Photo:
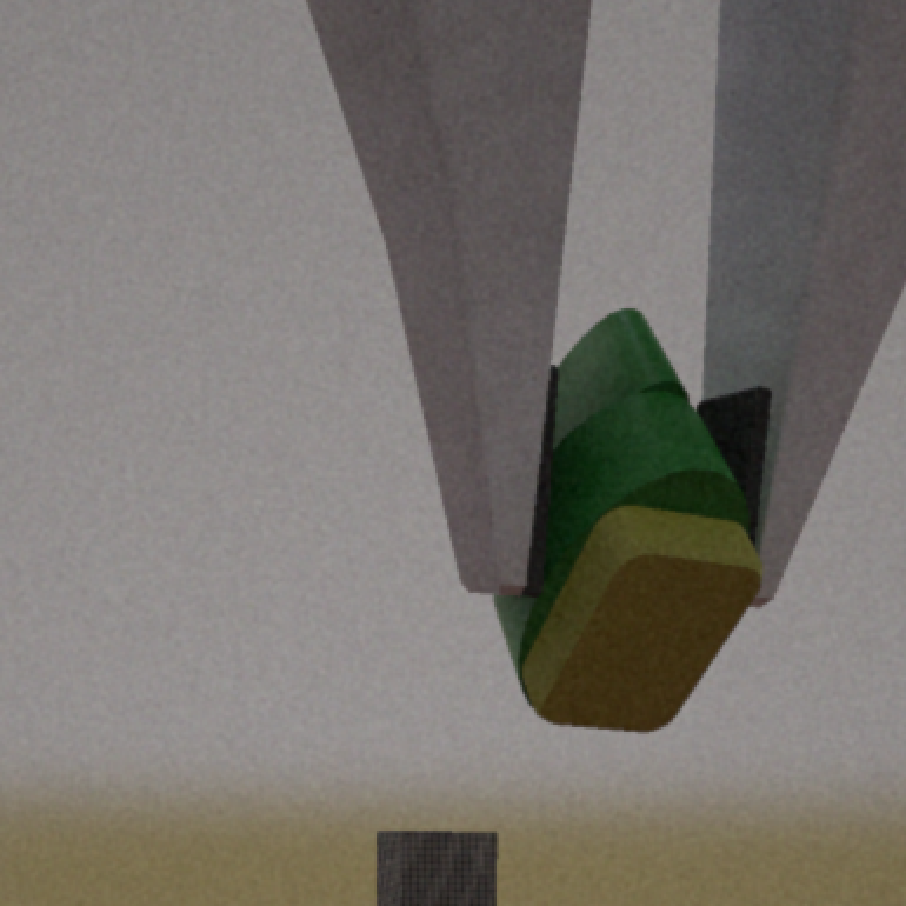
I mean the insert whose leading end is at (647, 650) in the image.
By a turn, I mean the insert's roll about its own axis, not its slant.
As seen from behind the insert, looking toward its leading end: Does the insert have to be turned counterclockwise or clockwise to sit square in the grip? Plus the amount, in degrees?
5.2 deg clockwise
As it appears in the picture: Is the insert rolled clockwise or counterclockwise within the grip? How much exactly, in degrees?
5.2 deg clockwise
